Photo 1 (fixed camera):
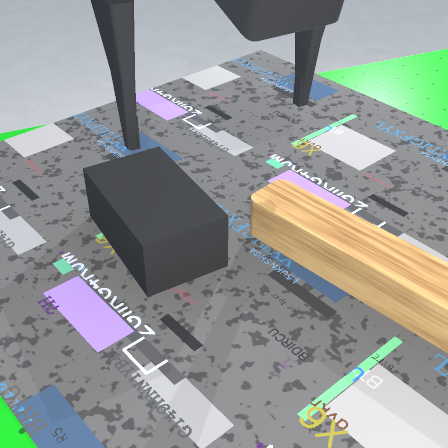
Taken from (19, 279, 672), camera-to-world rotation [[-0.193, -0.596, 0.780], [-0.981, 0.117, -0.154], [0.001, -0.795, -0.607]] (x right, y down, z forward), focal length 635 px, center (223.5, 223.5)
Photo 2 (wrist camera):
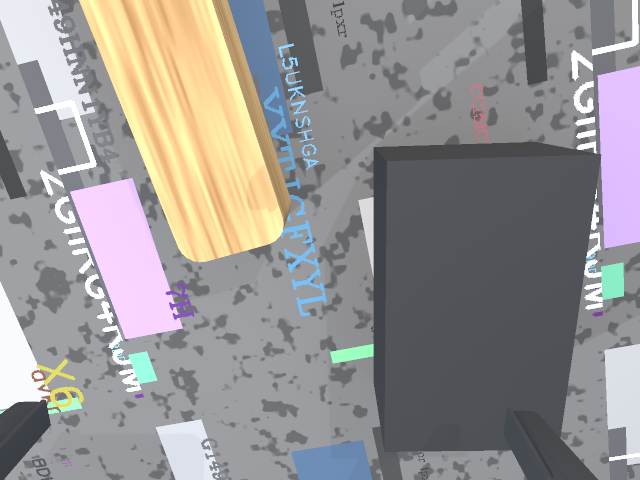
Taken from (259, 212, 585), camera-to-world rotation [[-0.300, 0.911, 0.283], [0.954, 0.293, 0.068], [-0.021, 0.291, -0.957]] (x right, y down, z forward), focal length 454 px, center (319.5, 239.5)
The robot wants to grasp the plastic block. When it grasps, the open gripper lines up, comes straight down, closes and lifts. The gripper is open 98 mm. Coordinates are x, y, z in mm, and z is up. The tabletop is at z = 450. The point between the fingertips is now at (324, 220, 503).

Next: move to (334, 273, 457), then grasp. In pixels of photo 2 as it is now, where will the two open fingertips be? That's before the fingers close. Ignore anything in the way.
(287, 388) and (590, 394)

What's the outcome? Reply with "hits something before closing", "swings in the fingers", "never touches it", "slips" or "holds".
holds
